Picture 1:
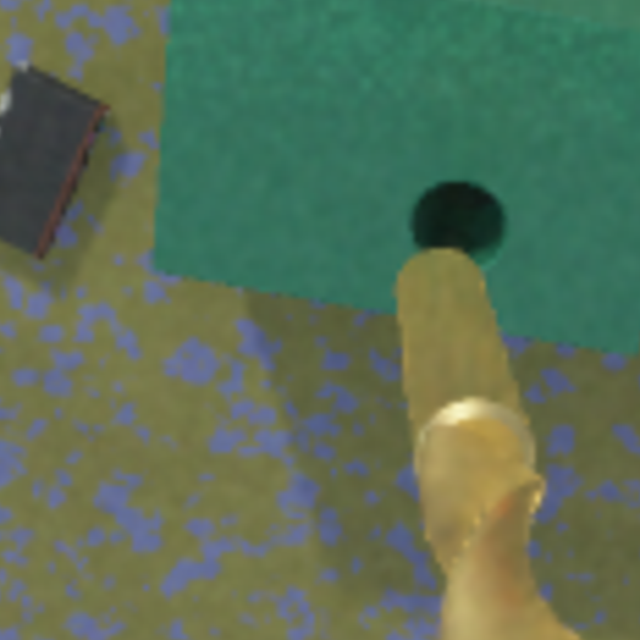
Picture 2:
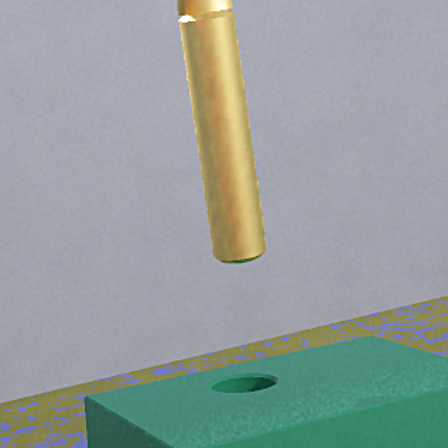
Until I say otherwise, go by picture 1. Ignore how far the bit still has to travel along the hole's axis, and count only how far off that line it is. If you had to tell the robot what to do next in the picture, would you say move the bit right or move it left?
I'd say move it right.
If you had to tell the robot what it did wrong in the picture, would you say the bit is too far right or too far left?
I'd say it's too far left.
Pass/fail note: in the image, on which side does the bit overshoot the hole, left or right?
Left
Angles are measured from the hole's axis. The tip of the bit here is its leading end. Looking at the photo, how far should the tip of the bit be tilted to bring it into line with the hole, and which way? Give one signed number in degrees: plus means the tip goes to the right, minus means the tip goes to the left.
7°
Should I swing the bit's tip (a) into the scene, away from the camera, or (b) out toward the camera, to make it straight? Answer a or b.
b
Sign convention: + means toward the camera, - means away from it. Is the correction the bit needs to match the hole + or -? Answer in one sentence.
The correction is -.
